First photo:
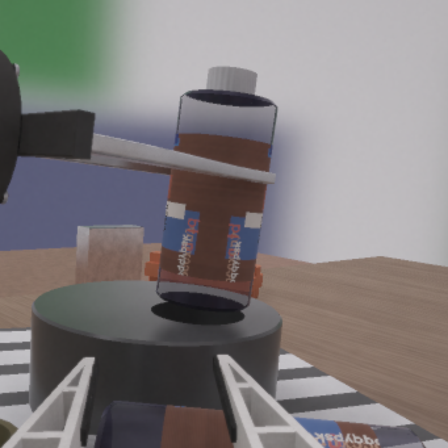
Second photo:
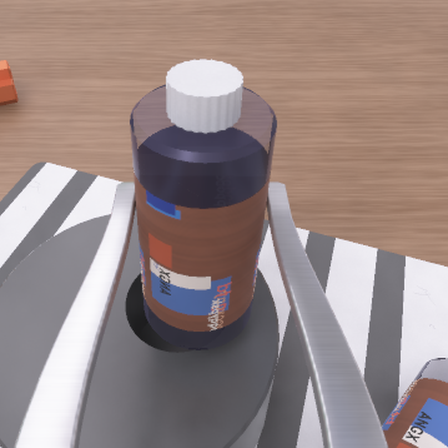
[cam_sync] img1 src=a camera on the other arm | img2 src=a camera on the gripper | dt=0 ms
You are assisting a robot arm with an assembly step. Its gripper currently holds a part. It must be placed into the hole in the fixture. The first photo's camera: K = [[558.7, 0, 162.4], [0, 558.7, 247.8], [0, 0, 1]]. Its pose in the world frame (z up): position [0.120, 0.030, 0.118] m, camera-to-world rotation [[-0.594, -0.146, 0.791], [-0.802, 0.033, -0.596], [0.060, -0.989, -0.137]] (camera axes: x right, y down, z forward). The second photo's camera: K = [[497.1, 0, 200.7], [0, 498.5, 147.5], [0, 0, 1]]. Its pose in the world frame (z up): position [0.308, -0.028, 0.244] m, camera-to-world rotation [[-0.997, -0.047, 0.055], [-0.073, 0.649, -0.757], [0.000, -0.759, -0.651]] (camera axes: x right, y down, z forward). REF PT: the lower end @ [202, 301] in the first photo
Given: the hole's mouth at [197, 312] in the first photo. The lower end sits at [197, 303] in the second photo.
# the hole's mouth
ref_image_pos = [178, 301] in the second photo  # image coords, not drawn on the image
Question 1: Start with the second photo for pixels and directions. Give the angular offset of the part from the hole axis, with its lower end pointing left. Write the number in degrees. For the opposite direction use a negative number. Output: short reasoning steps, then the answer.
Lower end at [197, 303]
50 mm back along its center line: [200, 218]
If it were straight, that would be at [197, 225]
The difference has a component of 3.6 px right
At about 2.78 px/mm, that's 3.6 / 2.78 = 1.3 mm
Its tail end leans asin(1.3 / 50) = 1° that way, so its lower end points left
Answer: +1
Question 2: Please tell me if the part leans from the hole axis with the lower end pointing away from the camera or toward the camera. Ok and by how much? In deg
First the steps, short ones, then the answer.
If it were straight, the part would be seen about 32° from end-on
It's seen about 36° from end-on
Its tail end leans 36 - 32 = 4° away from the camera, so its lower end points toward the camera
Answer: Toward, 4 deg
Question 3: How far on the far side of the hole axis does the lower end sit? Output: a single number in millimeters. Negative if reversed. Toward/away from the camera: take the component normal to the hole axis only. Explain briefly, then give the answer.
The second photo: lower end at [197, 303], hole at [178, 301]
The first photo: lower end at [202, 301], hole at [197, 312]
Let g be the gap along the axis, d the offset away from the second photo's camera, and s the offset to the right in the second photo
s ≈ 8.2 mm
In the second photo it looks -1.3 mm out along the axis: 0.54 g + 0.84 d - 0.03 s = -1.3
In the first photo it looks 5.4 mm out along the axis: 0.97 g + 0.18 d - 0.16 s = 5.4
Solving: g = 8.1 mm, d = -6.5 mm
Answer: -6.5
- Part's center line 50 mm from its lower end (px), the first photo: [216, 197]
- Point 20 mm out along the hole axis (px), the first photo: [200, 272]
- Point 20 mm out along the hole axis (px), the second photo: [177, 274]
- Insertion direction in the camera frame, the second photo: [0.00, 0.76, 0.65]
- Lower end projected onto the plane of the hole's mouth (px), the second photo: [197, 313]
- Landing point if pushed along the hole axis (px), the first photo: [200, 317]
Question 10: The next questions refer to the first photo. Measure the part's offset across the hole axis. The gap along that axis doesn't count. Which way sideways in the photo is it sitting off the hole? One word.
right
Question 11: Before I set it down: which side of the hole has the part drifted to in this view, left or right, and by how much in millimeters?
Right, 1.8 millimeters
